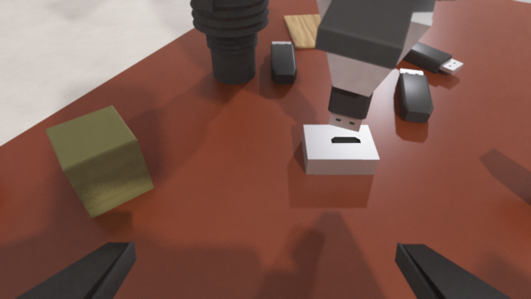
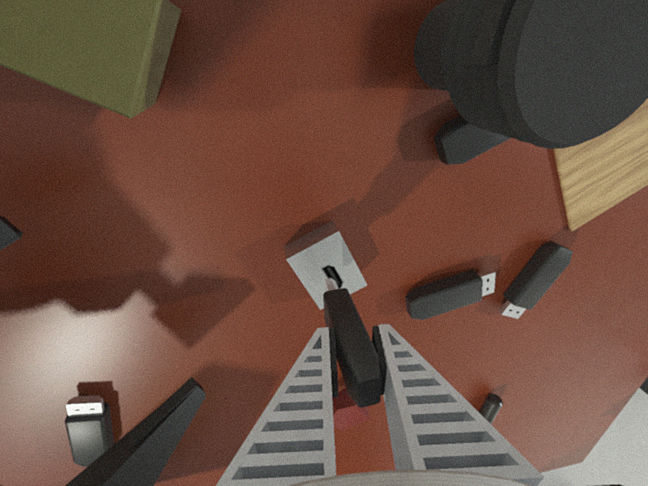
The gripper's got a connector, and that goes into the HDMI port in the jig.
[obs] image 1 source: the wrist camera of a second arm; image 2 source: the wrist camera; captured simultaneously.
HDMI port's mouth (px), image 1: (345, 140)
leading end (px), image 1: (344, 125)
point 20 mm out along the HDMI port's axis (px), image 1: (353, 107)
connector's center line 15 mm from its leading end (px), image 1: (350, 99)
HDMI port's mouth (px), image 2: (333, 277)
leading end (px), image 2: (330, 291)
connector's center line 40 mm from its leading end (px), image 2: (360, 369)
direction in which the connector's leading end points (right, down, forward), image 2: [-0.22, -0.48, 0.85]
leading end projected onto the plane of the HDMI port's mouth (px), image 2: (324, 275)
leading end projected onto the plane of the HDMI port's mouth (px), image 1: (340, 144)

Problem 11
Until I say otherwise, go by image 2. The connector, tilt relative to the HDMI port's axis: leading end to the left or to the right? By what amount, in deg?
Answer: 0°

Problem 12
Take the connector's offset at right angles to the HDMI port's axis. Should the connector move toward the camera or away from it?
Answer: away

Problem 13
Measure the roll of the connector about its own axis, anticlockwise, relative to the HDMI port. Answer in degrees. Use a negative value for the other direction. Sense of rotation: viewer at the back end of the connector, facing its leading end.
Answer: -22

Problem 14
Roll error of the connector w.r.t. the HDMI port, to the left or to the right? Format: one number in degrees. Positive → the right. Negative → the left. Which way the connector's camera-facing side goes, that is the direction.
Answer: 22

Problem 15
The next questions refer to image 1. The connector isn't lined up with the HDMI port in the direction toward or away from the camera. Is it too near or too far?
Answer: Too near

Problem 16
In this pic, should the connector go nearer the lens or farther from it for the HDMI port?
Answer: Farther
